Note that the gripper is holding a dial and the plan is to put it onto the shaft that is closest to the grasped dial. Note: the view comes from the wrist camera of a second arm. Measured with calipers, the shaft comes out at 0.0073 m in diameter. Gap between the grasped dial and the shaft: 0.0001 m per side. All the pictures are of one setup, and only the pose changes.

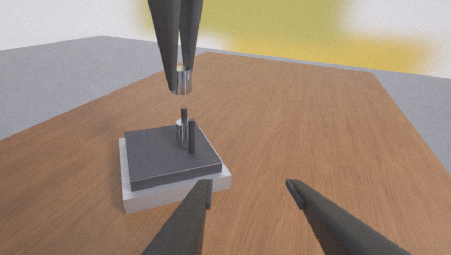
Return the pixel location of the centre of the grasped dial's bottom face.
[181, 91]
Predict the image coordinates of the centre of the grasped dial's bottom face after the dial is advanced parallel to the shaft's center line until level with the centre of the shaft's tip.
[182, 118]
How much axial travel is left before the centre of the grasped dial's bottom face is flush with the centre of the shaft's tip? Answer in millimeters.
29.8 mm

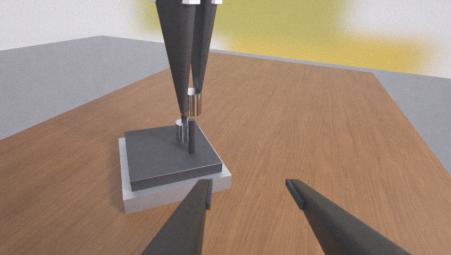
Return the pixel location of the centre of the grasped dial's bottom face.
[191, 112]
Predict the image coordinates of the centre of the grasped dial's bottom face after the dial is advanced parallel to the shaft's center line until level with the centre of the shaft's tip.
[191, 119]
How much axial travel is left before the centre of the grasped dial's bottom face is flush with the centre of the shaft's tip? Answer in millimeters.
8.1 mm
